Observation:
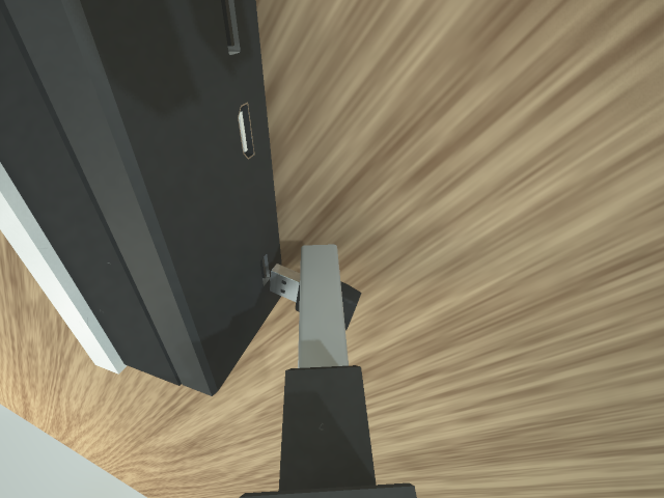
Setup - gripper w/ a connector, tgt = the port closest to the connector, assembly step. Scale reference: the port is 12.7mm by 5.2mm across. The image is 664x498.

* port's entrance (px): (265, 270)
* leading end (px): (272, 277)
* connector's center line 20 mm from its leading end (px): (320, 297)
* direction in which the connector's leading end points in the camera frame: [-0.92, -0.37, 0.14]
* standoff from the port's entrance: 3.4 mm
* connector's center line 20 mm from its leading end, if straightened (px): (321, 290)
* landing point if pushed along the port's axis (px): (264, 275)
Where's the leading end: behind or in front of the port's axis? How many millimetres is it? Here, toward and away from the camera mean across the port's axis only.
behind, 0.8 mm
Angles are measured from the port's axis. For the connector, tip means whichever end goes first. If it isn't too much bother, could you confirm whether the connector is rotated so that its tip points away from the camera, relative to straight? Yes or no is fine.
No
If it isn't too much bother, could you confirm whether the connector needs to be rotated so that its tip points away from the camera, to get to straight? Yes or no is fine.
Yes
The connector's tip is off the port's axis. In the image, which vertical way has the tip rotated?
Up
